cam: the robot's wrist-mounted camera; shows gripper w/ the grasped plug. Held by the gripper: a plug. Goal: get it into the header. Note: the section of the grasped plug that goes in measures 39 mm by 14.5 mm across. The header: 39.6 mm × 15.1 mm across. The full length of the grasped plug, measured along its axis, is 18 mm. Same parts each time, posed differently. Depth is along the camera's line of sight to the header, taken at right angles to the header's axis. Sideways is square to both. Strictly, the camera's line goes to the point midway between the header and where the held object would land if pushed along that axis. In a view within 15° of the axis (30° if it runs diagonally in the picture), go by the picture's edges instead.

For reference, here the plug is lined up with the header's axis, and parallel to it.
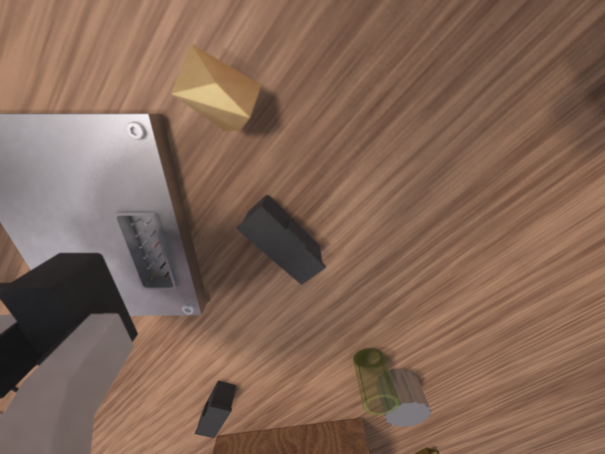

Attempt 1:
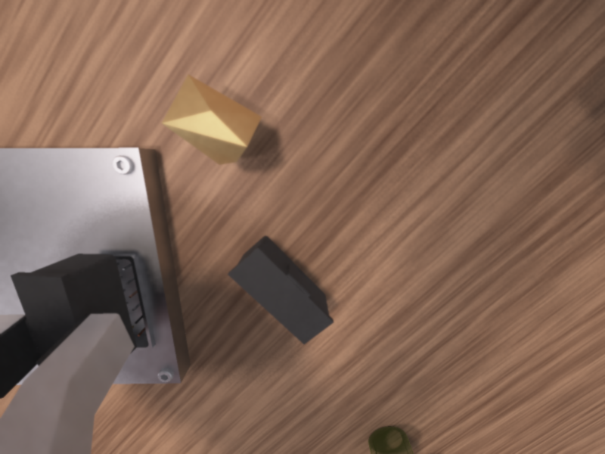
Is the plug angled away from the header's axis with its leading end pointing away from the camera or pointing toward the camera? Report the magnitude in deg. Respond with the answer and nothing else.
toward, 4°
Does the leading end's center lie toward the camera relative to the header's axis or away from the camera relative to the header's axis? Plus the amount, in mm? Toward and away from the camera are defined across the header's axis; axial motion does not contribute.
toward, 3.3 mm
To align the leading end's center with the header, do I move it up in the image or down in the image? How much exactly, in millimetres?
down, 3.6 mm

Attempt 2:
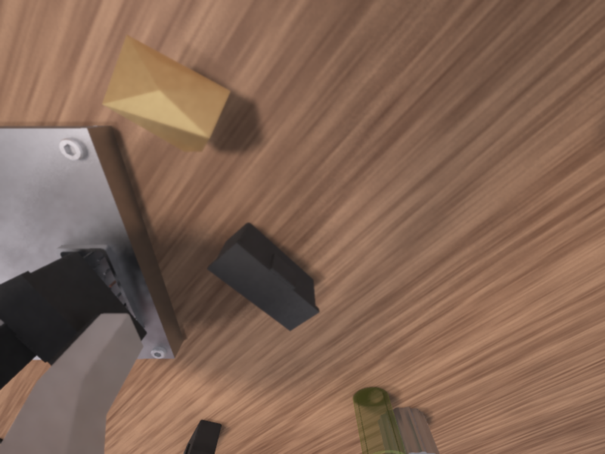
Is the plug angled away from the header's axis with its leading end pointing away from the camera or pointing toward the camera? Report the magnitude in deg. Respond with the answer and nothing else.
away, 8°
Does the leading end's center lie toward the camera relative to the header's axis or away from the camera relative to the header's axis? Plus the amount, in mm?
toward, 2.5 mm

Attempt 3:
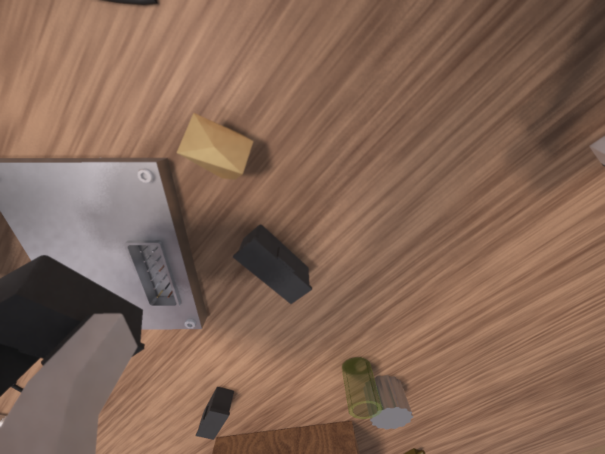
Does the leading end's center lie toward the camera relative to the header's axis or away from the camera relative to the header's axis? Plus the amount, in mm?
toward, 14.0 mm
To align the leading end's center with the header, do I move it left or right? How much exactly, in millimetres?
right, 14.5 mm

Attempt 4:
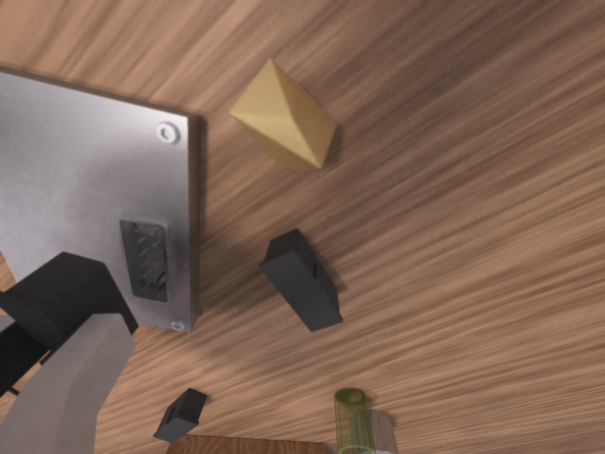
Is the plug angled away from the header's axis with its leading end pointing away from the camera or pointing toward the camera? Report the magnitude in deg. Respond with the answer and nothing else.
toward, 12°
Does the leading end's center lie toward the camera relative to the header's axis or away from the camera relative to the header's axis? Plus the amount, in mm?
away, 5.4 mm

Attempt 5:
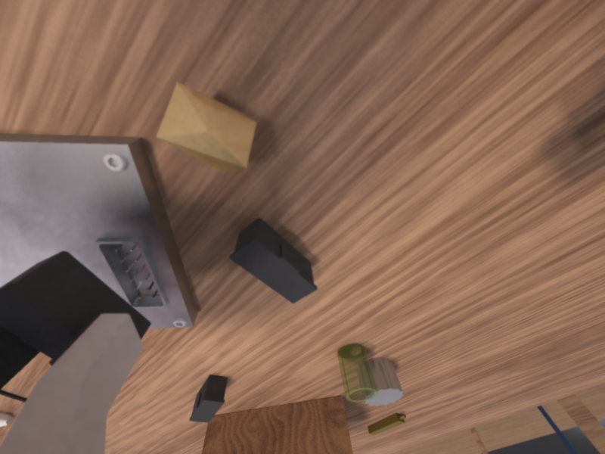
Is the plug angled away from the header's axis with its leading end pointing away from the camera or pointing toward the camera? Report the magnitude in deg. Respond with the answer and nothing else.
0°
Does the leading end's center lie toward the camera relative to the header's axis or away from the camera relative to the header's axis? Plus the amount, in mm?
toward, 9.1 mm
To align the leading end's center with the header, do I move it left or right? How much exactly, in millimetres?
right, 6.4 mm

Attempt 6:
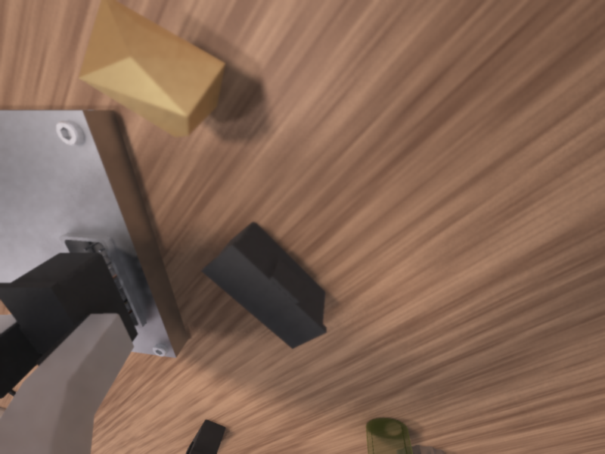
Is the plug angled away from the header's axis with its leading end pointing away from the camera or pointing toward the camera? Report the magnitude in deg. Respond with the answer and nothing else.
away, 7°
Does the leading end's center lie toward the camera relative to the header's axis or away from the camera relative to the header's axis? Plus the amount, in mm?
toward, 0.9 mm
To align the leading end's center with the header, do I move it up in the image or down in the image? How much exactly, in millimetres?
up, 2.6 mm
